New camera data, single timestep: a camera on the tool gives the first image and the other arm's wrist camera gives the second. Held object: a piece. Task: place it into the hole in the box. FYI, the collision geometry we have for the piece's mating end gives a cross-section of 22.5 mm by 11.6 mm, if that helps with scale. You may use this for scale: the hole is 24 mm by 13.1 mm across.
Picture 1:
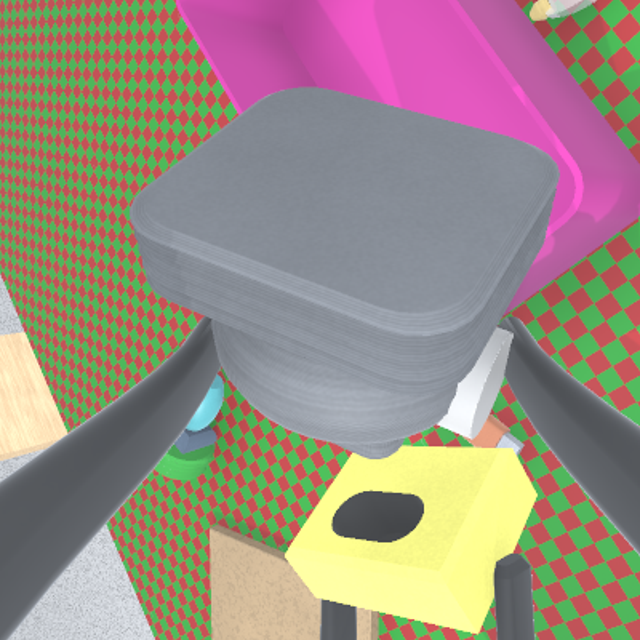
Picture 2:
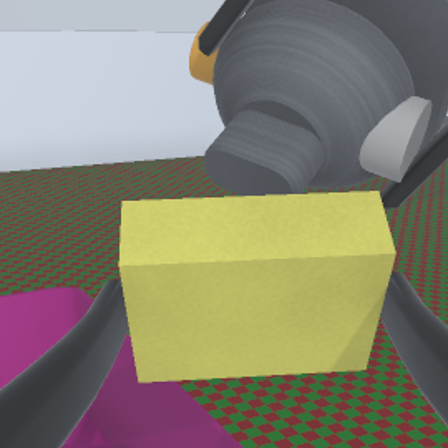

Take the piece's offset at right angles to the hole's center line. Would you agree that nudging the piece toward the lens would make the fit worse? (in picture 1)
No
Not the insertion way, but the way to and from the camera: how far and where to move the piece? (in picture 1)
0.6 mm closer to the camera
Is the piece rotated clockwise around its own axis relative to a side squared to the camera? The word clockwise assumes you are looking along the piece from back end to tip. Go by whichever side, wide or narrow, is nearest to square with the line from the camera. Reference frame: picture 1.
yes
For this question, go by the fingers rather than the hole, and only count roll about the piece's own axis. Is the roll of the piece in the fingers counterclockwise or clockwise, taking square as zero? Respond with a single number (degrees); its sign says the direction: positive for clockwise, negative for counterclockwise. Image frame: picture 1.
28
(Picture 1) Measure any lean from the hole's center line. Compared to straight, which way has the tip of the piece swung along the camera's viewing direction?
Away from the camera
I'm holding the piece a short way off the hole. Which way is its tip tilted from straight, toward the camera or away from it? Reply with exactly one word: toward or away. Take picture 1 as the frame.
away
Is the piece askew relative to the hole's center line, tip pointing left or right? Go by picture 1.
left
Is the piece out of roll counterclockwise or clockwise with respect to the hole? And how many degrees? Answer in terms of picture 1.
0 degrees
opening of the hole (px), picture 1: (376, 515)
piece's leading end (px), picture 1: (352, 426)
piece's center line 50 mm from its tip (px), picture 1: (351, 236)
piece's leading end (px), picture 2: (247, 179)
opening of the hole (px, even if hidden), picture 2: (240, 238)
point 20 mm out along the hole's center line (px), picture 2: (233, 165)
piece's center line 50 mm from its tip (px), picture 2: (343, 55)
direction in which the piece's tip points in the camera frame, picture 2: [-0.48, 0.67, -0.57]
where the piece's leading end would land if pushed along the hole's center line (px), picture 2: (256, 256)
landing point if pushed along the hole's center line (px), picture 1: (398, 497)
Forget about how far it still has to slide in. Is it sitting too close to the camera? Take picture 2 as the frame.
No
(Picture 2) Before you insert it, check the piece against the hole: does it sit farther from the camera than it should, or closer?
Farther
